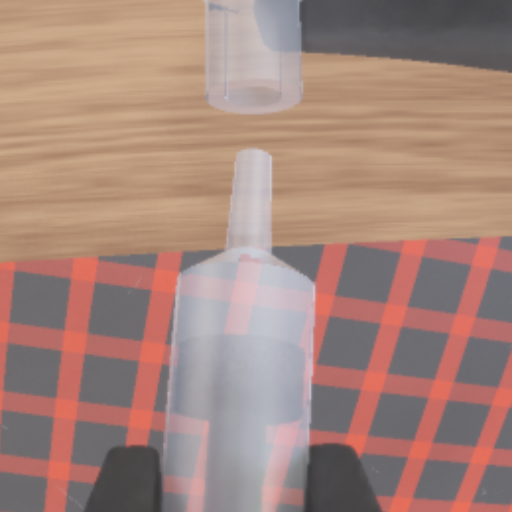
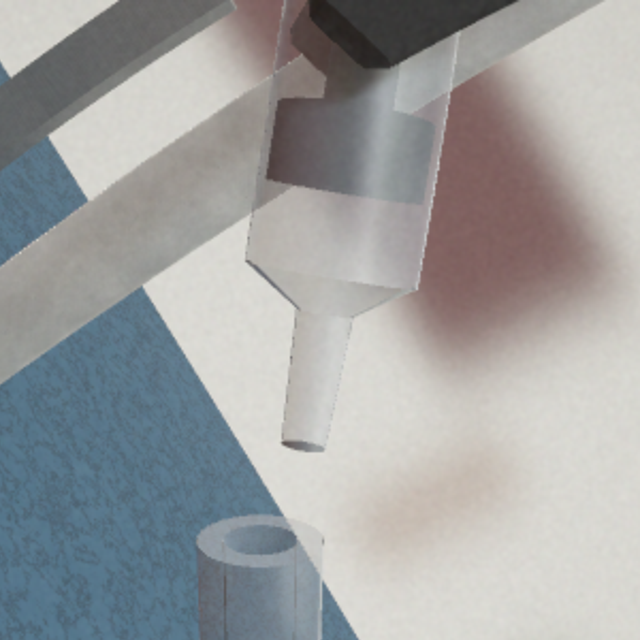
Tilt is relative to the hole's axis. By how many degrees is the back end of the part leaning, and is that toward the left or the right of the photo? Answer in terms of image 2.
8°, toward the right.

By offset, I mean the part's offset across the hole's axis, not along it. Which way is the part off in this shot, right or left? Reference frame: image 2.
It's off to the right.

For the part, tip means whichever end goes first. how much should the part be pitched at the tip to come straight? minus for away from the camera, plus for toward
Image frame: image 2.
-5°

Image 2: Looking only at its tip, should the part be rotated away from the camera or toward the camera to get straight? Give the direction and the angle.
Away from the camera, 5°

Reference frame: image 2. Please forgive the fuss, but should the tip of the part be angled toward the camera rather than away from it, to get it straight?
No
